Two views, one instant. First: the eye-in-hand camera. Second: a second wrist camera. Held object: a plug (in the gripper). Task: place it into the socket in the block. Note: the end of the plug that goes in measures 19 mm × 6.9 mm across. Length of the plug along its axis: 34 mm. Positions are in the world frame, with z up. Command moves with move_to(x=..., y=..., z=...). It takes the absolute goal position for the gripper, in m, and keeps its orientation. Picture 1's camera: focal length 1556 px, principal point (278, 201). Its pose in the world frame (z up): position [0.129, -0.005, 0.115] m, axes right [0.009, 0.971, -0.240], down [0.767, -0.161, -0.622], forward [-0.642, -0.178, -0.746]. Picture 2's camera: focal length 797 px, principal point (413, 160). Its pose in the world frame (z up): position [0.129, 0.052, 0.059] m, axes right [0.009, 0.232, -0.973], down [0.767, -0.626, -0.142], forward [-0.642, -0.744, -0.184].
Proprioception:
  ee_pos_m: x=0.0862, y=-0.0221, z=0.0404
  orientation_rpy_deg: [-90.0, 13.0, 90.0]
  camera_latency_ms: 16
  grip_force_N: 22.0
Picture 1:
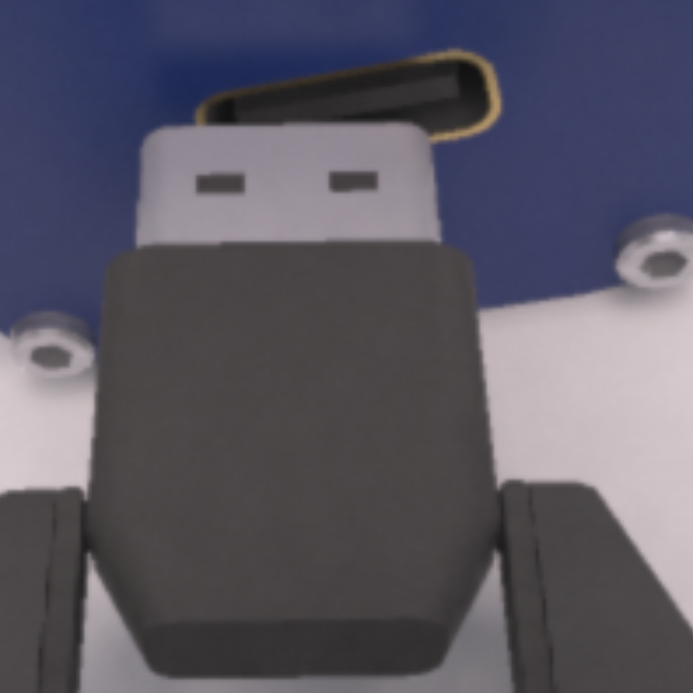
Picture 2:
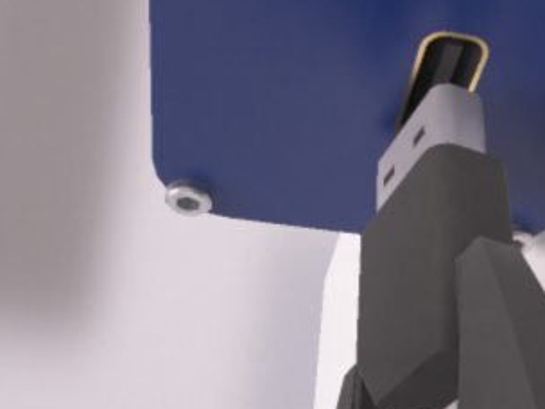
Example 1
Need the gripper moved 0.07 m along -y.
move_to(x=0.0862, y=-0.0921, z=0.0404)

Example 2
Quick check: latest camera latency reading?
16 ms

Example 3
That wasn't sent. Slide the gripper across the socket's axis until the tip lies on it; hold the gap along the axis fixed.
move_to(x=0.0862, y=-0.0180, z=0.0399)
